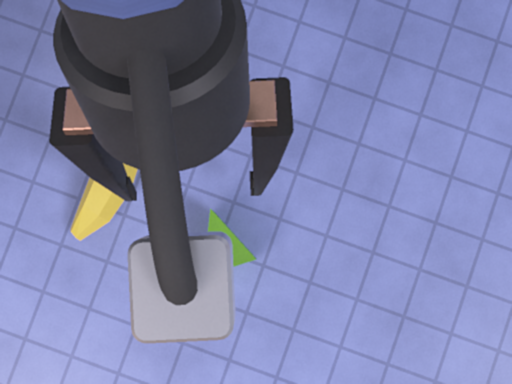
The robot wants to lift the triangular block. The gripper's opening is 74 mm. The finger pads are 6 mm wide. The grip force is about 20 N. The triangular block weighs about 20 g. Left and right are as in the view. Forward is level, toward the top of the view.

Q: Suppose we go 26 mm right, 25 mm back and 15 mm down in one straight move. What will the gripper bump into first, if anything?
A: Nothing
